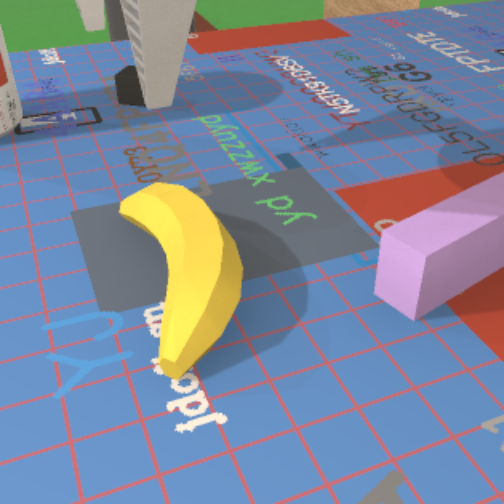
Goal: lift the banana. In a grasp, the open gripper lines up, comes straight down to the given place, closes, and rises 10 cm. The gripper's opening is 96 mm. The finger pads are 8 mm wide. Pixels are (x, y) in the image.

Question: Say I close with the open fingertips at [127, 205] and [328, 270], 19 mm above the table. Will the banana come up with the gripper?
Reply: No.
